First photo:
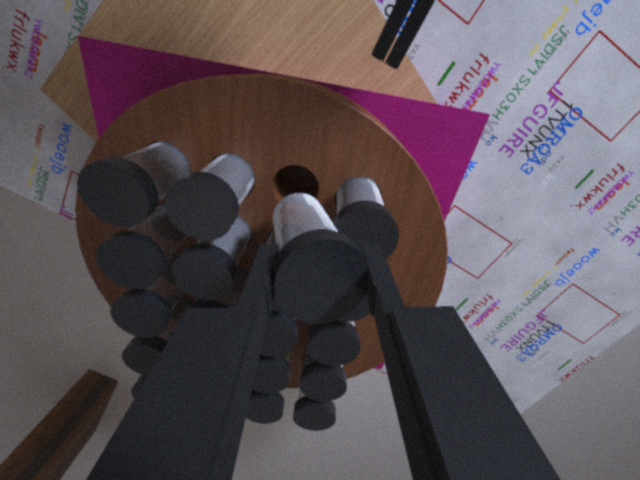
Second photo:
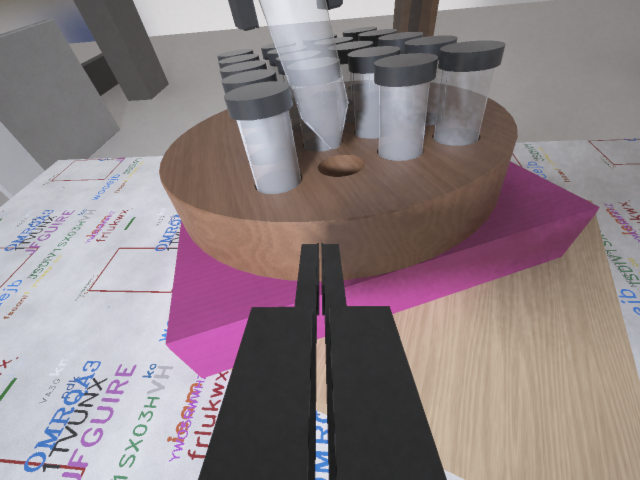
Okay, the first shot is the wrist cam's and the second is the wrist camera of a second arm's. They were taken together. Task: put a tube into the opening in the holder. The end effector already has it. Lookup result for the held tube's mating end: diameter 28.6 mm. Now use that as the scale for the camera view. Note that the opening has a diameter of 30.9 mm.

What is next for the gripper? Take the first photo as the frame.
Swing the tube's back end 11 degrees left and 10 degrees farther from the camera, pivoting on its tip. Move the tube 2.1 mm left and 6.9 mm closer to the camera. Then slide it straight in.
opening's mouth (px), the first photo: [295, 187]
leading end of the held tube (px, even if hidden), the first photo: [293, 204]
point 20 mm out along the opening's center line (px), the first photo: [291, 199]
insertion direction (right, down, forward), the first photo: [0.05, -0.50, 0.86]
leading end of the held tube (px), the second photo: [334, 145]
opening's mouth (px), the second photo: [341, 165]
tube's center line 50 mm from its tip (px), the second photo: [311, 65]
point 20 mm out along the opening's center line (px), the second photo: [338, 135]
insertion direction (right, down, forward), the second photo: [0.12, 0.76, 0.64]
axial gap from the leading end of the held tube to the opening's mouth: 11.0 mm
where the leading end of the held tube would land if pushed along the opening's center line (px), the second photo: [336, 161]
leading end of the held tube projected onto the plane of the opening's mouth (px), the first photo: [295, 198]
